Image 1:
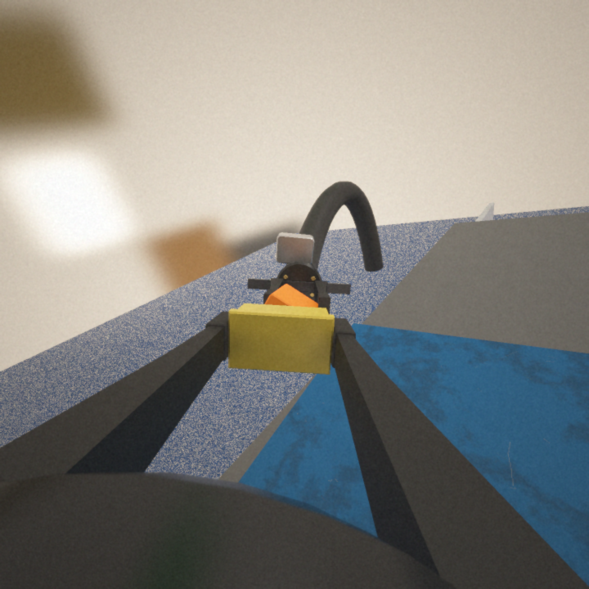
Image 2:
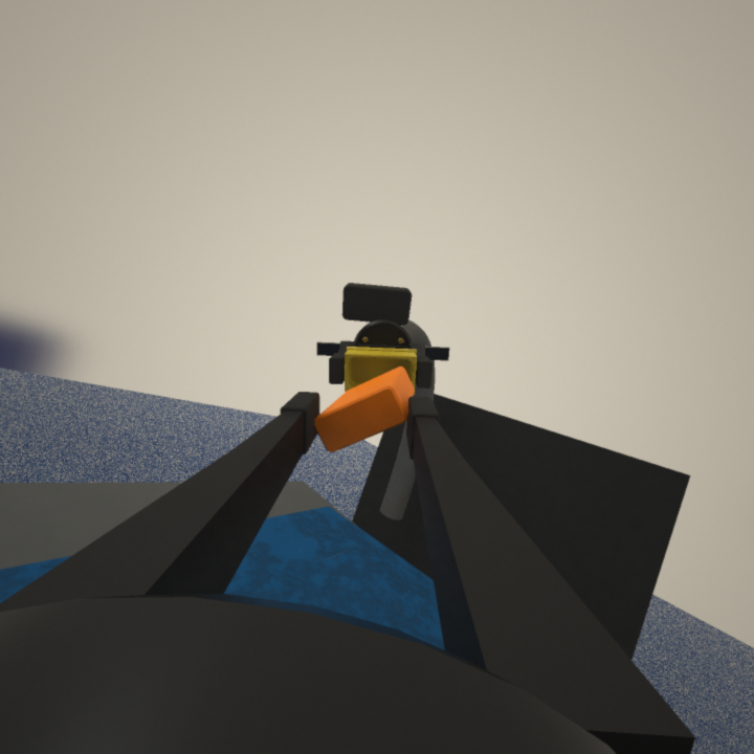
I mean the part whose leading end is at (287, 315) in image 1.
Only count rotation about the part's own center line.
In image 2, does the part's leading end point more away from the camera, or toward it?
away

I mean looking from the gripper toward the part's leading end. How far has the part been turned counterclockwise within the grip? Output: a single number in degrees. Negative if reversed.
28

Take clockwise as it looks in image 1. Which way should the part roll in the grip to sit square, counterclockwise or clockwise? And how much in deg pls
28° counterclockwise

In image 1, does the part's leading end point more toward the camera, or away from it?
toward
